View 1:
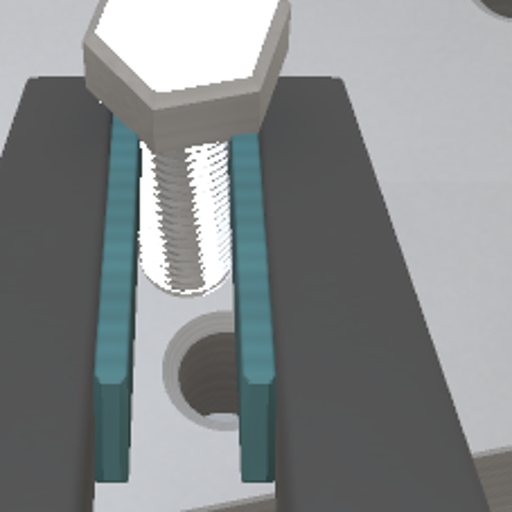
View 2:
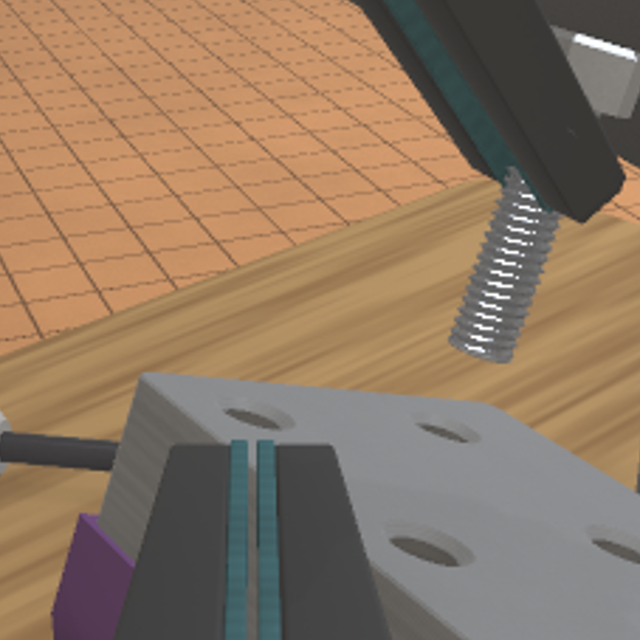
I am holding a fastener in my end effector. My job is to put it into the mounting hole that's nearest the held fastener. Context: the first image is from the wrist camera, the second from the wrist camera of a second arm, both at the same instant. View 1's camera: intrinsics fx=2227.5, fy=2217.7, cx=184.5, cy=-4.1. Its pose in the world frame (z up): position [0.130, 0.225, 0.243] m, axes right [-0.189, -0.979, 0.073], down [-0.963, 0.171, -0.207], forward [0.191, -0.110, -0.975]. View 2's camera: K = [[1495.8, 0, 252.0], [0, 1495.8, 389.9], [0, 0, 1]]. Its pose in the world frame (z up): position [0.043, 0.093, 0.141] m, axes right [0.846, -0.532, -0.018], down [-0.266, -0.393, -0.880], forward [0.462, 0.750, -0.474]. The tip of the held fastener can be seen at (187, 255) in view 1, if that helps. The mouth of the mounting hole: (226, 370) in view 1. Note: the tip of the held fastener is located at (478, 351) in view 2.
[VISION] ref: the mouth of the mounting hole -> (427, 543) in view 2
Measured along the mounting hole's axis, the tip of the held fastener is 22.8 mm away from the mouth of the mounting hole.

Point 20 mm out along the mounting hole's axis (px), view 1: (230, 272)
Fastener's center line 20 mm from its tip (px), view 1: (187, 135)
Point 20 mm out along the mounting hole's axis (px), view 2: (484, 385)
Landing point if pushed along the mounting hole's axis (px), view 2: (415, 529)
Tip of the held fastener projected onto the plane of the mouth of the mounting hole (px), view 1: (186, 367)
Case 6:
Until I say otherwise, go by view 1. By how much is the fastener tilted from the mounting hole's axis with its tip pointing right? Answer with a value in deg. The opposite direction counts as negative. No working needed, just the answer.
0
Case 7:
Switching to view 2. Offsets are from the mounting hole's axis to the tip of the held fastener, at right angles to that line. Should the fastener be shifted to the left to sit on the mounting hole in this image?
No
